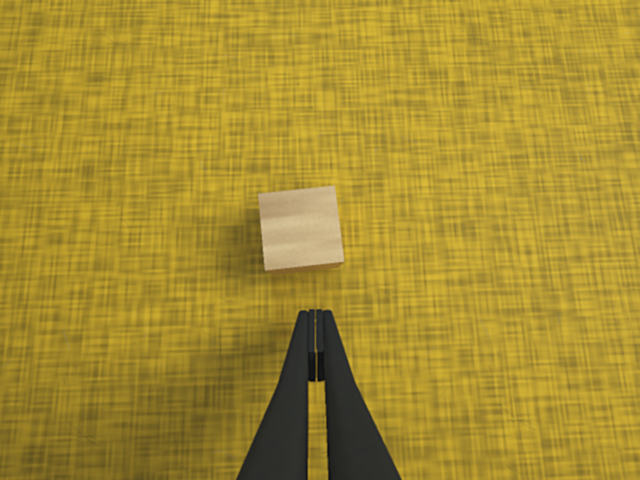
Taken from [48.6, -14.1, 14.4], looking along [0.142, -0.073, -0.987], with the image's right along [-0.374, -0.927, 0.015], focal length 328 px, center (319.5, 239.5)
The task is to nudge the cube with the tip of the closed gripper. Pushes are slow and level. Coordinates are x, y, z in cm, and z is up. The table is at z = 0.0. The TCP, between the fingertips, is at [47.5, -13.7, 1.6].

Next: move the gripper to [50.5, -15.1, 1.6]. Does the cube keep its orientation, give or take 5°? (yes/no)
no
